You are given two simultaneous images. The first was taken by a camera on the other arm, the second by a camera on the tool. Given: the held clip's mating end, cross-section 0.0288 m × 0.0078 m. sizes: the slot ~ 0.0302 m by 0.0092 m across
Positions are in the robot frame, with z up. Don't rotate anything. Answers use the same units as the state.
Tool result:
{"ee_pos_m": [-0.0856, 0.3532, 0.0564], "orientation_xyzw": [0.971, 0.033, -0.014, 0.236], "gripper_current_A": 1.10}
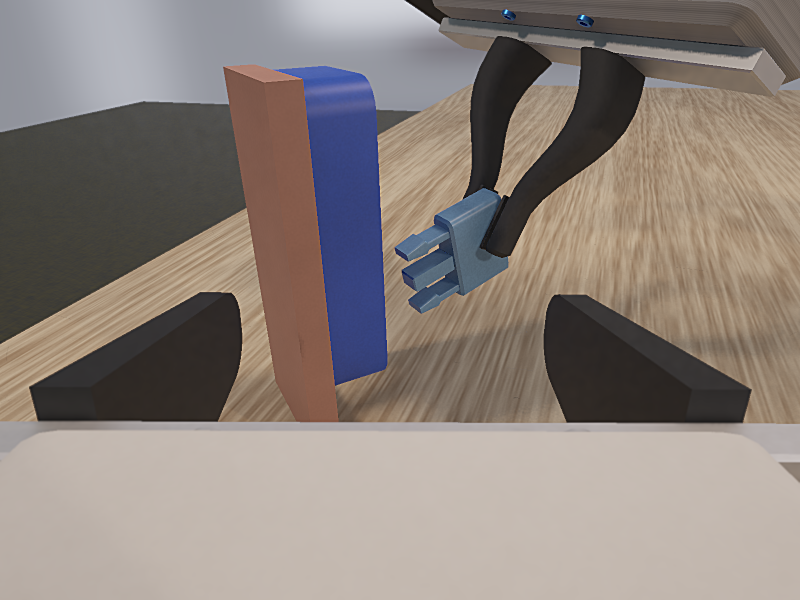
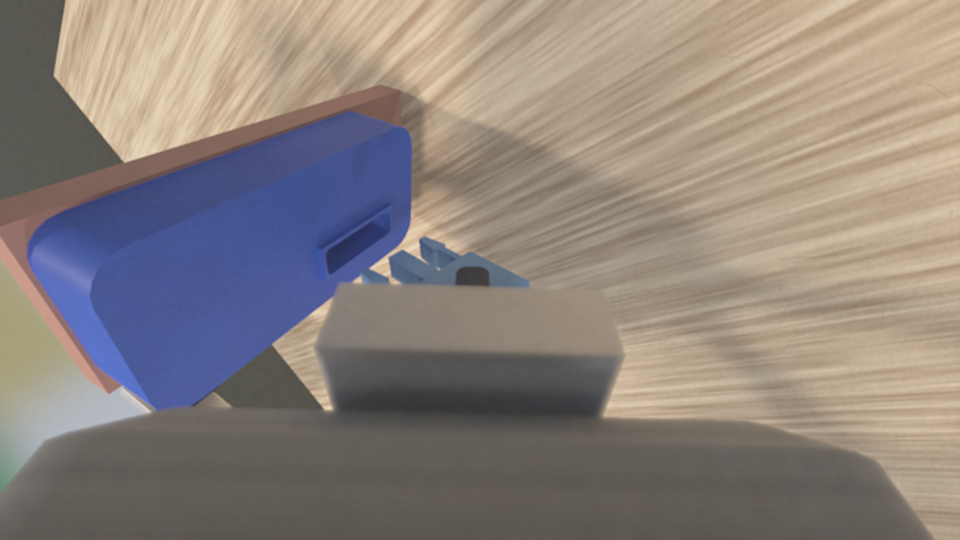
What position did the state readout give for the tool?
[-0.0856, 0.3532, 0.0564]
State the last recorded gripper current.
1.10 A
